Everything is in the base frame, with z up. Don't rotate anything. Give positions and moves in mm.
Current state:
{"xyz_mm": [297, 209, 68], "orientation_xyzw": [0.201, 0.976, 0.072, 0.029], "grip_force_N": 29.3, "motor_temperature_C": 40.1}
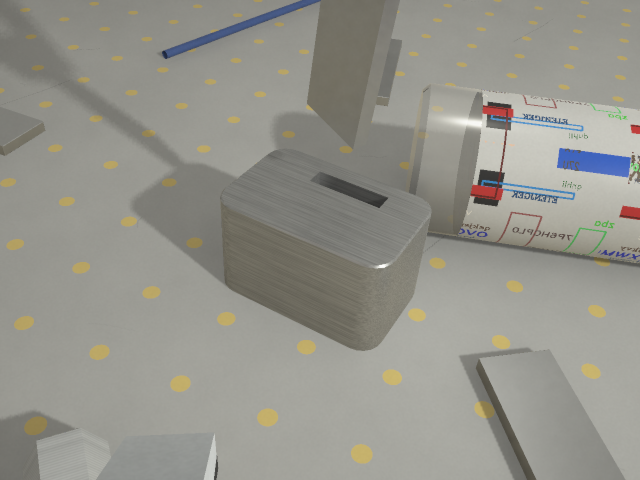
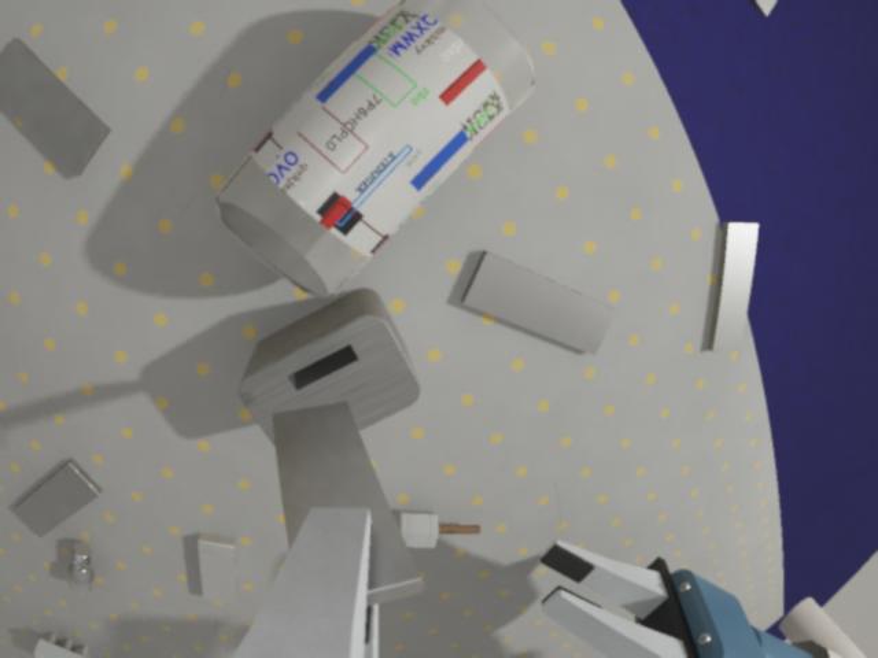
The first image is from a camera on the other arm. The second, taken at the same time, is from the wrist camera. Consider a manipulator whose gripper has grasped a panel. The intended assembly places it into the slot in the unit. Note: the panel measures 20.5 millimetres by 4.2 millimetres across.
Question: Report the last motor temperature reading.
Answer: 40.1 C
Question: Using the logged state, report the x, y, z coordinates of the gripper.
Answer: [297, 209, 68]
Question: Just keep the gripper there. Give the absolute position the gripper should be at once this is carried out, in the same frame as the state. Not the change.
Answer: [297, 209, 68]
